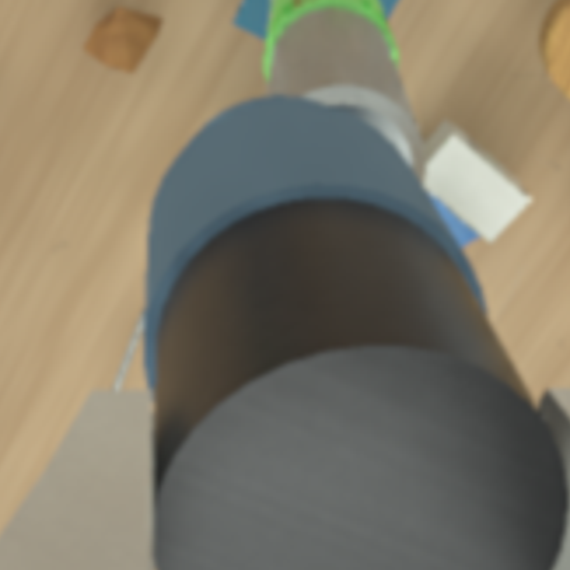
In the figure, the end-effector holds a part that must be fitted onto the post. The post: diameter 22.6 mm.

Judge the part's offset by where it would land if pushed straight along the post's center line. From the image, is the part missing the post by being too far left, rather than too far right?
Yes
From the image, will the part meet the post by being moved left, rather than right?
No
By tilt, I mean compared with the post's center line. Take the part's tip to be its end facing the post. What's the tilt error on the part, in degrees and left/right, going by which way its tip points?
6° left
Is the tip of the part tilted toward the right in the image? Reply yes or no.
no
